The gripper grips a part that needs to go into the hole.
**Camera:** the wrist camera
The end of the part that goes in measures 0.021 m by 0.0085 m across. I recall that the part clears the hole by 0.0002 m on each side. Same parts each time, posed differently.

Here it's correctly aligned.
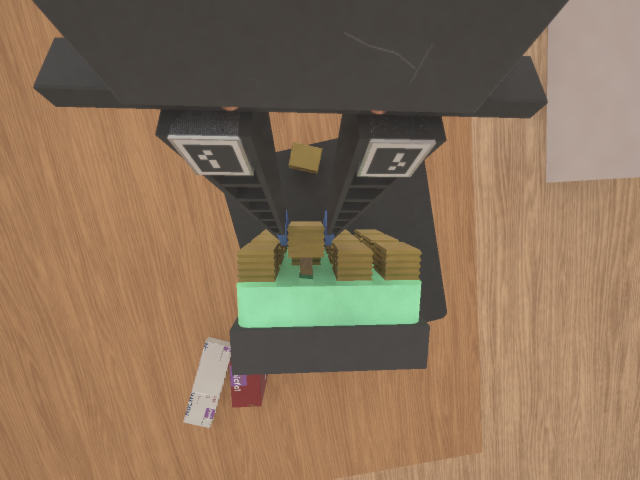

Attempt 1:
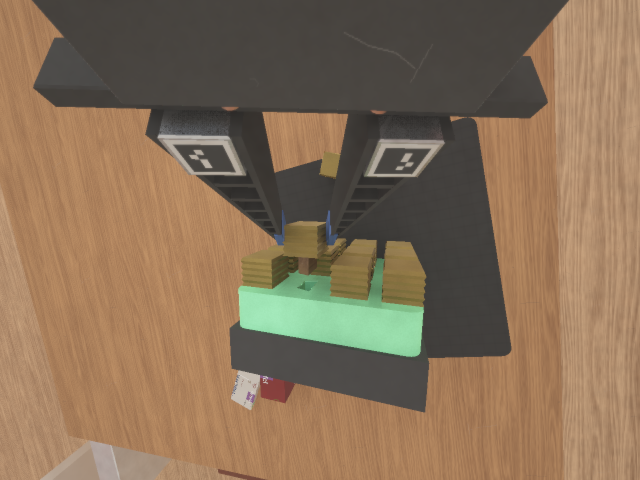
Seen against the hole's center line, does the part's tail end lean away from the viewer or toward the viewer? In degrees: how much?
0°
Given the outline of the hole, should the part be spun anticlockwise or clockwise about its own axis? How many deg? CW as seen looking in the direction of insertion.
0°
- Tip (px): (307, 271)
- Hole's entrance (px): (307, 284)
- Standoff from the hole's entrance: 10.7 mm

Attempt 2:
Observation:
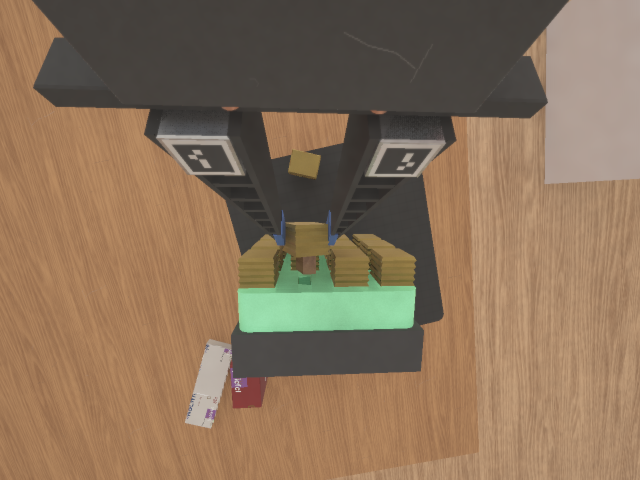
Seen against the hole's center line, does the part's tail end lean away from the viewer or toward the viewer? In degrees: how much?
Away, 2°
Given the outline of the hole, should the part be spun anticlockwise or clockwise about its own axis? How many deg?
Clockwise, 21°
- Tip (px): (304, 271)
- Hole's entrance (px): (304, 279)
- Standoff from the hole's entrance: 8.7 mm

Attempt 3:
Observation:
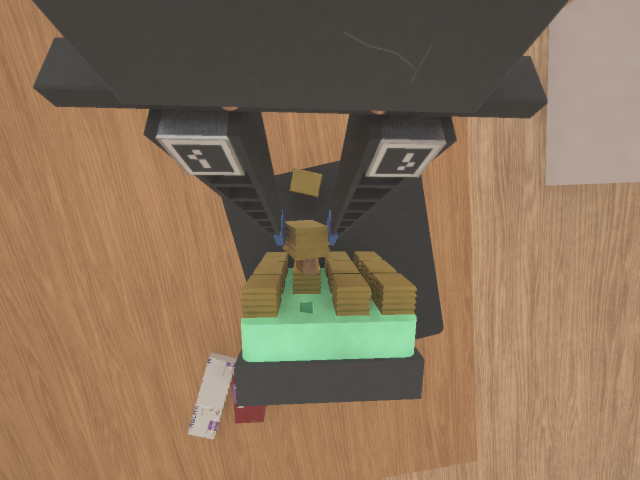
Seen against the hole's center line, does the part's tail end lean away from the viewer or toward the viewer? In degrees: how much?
Toward, 4°
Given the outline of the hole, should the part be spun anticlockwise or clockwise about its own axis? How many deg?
Clockwise, 21°
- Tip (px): (305, 270)
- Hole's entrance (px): (306, 306)
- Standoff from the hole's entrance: 29.5 mm

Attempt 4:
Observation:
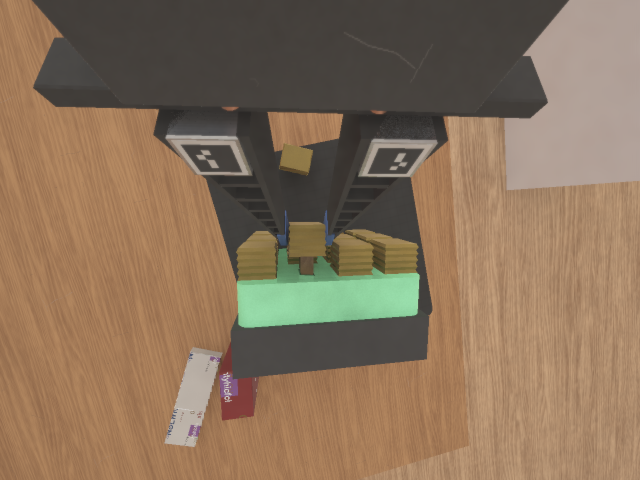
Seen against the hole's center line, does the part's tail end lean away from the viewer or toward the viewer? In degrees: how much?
0°
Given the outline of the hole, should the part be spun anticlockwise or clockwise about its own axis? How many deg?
0°
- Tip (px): (305, 271)
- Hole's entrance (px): (305, 271)
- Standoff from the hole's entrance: 0.2 mm

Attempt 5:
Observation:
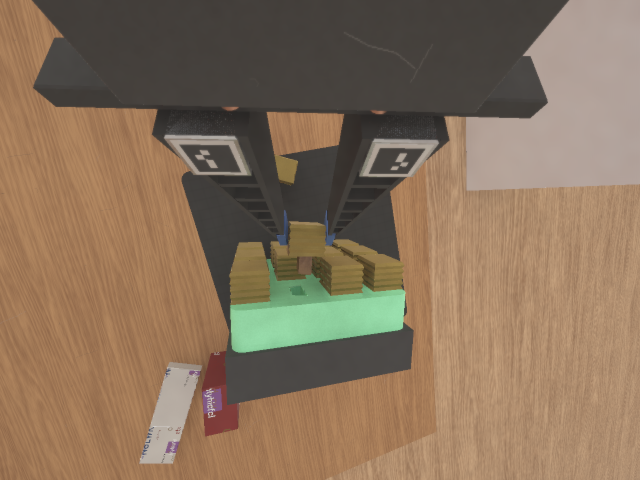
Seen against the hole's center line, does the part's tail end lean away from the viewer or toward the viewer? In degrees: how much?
Away, 2°
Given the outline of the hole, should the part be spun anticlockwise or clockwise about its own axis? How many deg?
Anticlockwise, 5°
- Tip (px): (303, 271)
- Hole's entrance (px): (297, 290)
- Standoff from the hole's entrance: 14.5 mm

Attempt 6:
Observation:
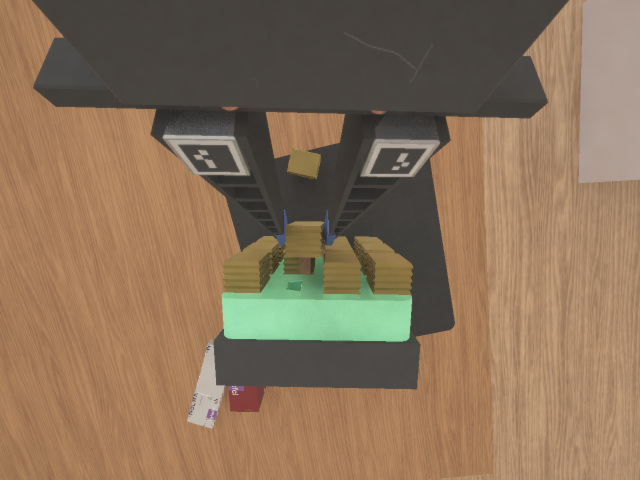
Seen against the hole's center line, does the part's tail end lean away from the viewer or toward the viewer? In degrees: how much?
0°
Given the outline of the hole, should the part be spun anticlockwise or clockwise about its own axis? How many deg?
Anticlockwise, 6°
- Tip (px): (307, 271)
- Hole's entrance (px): (294, 285)
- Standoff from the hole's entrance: 9.2 mm

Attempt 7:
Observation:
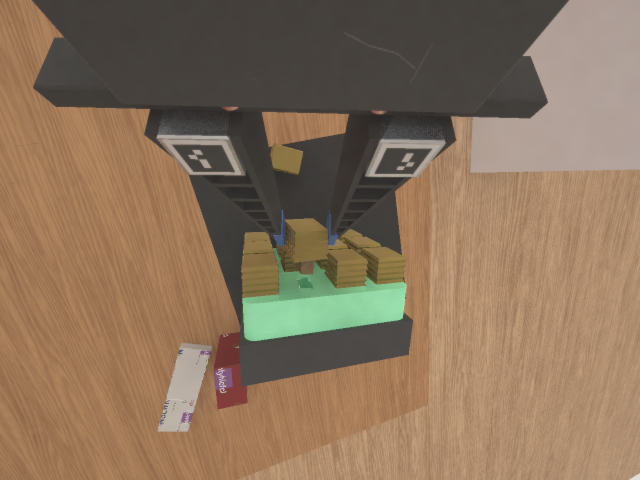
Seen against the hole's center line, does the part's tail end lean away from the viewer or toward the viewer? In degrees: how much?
Toward, 7°
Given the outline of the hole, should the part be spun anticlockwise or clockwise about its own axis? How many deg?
Clockwise, 7°
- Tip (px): (303, 269)
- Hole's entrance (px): (304, 282)
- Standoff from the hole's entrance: 12.2 mm
